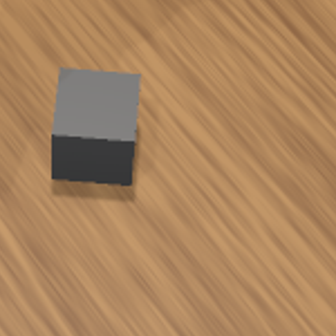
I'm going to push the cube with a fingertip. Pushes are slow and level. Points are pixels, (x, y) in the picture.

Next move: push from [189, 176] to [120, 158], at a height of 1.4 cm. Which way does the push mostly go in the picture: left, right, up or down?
left

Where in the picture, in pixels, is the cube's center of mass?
[95, 127]

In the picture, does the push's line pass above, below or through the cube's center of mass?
Below it

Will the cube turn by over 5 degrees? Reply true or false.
true
